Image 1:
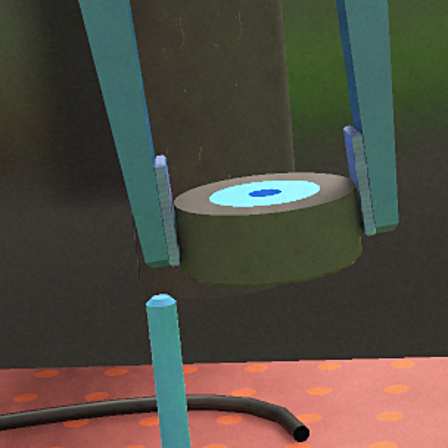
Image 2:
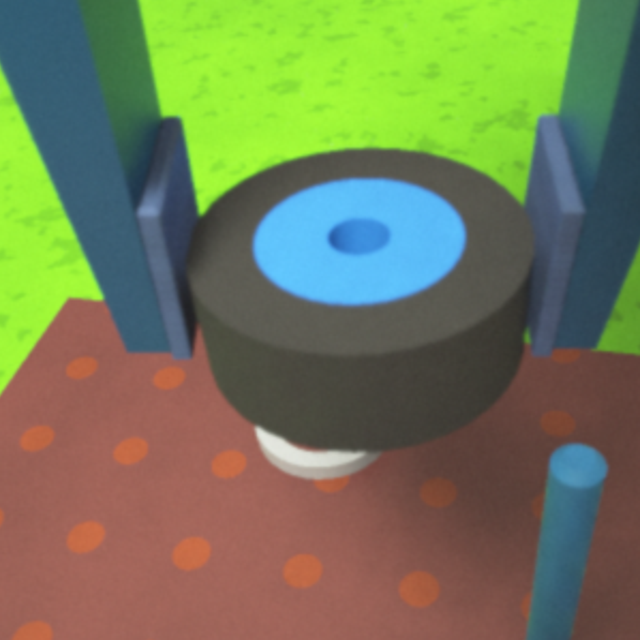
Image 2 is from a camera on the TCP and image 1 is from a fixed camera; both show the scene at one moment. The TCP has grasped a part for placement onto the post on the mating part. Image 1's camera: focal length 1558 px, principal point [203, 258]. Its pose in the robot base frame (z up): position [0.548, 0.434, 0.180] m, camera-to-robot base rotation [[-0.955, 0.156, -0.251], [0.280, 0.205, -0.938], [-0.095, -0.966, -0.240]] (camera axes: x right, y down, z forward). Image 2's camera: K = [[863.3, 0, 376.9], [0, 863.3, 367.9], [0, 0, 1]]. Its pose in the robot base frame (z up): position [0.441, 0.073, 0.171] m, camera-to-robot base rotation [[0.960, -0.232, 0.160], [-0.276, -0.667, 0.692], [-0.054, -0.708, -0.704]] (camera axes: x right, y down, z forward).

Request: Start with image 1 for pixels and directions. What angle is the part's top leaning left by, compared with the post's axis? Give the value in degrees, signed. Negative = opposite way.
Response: 0.6
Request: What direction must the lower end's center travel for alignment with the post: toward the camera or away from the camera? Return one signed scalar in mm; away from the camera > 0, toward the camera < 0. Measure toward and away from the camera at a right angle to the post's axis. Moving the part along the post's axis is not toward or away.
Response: 12.5
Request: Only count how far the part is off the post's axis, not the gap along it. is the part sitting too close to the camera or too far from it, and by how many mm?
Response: too close to the camera, 12.5 mm
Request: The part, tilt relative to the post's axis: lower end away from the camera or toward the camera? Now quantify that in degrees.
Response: Away, 0.6 deg
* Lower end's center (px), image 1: [271, 262]
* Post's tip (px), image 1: [160, 297]
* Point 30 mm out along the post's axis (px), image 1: [145, 156]
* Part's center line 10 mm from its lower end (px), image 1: [266, 214]
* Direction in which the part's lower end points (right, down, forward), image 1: [0.11, 0.96, 0.25]
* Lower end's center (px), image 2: [366, 337]
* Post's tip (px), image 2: [579, 458]
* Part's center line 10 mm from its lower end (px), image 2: [361, 269]
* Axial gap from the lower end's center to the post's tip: 8.3 mm
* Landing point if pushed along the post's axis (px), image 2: [370, 387]
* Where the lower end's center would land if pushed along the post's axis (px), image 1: [274, 302]
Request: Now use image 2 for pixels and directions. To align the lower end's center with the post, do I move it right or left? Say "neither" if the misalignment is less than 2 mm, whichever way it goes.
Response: Right
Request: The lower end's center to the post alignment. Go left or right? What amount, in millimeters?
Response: Right, 24.5 mm
